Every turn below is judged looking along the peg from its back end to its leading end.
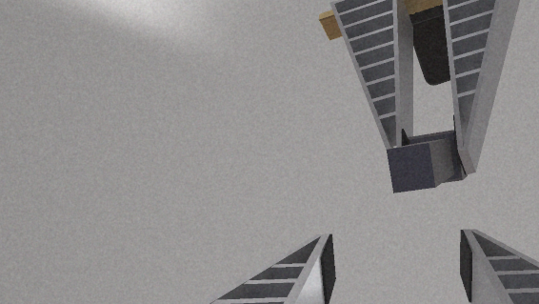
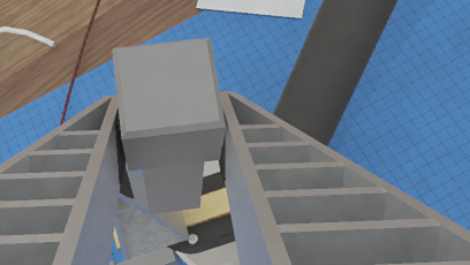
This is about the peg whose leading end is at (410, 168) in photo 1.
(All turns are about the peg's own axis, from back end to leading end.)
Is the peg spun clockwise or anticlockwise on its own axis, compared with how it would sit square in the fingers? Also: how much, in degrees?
5.4° anticlockwise
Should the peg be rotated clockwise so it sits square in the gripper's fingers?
Yes
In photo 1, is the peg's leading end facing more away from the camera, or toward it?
Toward
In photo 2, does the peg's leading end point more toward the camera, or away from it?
Away
